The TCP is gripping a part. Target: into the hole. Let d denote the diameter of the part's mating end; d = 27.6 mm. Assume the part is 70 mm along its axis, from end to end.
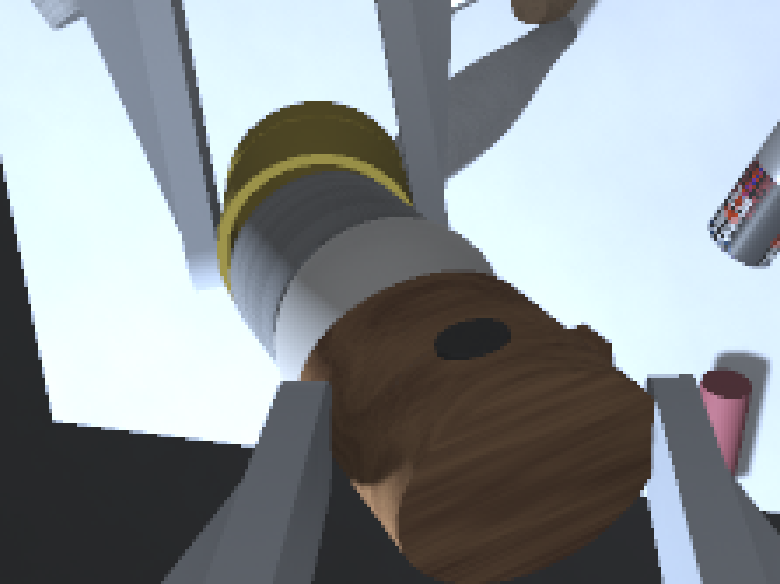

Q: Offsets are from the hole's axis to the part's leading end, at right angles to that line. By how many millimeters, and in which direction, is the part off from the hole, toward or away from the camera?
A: 4.5 mm toward the camera

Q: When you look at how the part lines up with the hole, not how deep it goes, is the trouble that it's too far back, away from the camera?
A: No

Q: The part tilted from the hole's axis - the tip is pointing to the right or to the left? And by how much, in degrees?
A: left, 17 degrees

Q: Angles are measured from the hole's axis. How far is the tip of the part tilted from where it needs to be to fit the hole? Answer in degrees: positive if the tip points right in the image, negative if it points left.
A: -17°
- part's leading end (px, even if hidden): (323, 259)
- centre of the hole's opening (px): (320, 248)
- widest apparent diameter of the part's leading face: 186 px
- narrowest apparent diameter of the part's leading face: 159 px
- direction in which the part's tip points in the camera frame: [-0.52, -0.22, 0.83]
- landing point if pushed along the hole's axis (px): (320, 221)
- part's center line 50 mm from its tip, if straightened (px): (332, 423)
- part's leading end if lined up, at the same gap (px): (322, 288)
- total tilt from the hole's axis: 17 degrees
